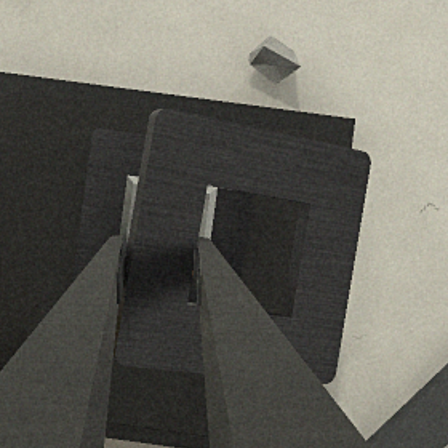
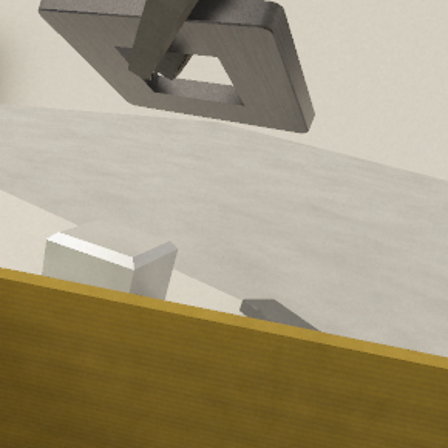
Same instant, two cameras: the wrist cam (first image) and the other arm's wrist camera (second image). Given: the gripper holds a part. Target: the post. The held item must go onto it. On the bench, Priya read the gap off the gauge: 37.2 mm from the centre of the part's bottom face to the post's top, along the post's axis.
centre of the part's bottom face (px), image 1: [241, 250]
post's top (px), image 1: [166, 226]
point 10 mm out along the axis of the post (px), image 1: [167, 228]
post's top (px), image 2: [115, 236]
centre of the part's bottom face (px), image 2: [181, 77]
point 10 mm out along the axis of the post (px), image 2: [123, 197]
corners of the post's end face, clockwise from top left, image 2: [58, 232], [101, 219], [170, 240], [132, 257]
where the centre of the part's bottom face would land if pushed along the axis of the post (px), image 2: [147, 227]
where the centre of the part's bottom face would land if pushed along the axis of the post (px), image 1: [225, 238]
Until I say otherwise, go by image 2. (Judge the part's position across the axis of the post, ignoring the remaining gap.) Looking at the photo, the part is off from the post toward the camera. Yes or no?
No
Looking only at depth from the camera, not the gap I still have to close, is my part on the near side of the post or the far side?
It's on the far side.
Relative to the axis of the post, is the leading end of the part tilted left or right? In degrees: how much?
8° left
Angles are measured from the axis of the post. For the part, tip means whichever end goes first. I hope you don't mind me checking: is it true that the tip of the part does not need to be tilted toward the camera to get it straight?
Yes
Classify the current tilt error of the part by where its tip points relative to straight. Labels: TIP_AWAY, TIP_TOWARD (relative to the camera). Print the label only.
TIP_TOWARD
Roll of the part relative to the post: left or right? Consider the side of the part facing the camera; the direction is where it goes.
left
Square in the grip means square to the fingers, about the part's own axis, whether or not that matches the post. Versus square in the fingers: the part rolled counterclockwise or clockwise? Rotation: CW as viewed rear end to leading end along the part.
clockwise
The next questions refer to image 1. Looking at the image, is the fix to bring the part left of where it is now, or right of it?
The fix is to bring it left.
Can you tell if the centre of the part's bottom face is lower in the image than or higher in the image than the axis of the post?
lower
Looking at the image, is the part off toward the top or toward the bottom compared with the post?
It's off toward the bottom of the image.
